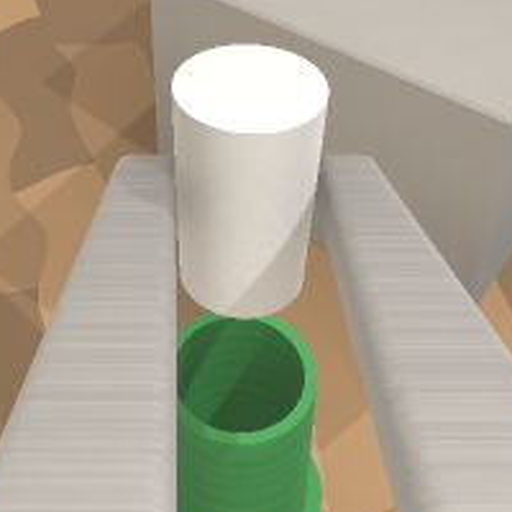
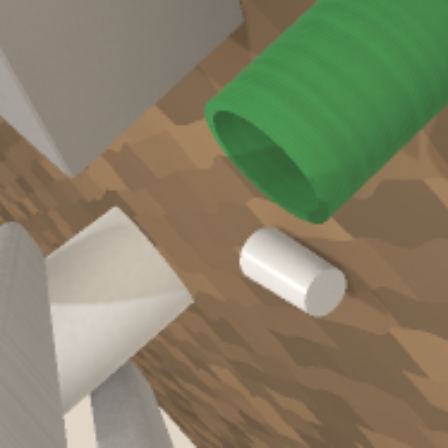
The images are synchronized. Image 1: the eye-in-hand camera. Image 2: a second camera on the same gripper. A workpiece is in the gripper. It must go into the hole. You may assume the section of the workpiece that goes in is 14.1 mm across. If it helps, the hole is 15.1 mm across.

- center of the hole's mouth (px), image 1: [238, 372]
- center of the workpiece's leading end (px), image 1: [241, 271]
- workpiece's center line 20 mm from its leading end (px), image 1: [248, 120]
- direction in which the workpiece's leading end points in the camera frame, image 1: [0.00, 0.87, 0.50]
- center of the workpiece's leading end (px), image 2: [153, 253]
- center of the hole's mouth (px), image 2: [264, 162]
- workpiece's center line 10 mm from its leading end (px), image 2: [82, 311]
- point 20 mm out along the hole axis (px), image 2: [130, 289]
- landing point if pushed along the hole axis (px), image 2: [254, 159]
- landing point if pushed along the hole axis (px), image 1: [240, 357]
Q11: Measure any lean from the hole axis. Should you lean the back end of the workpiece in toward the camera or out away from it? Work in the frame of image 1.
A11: toward
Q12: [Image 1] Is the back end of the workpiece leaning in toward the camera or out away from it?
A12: away
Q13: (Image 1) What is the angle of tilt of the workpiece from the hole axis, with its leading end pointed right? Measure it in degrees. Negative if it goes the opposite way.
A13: -1
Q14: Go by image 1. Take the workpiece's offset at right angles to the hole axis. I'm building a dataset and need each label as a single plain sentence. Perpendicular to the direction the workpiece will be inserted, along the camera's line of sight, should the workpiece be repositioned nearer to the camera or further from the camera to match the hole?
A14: It should be repositioned nearer to the camera.
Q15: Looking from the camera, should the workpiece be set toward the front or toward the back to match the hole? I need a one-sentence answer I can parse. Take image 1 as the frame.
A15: It should be set toward the front.
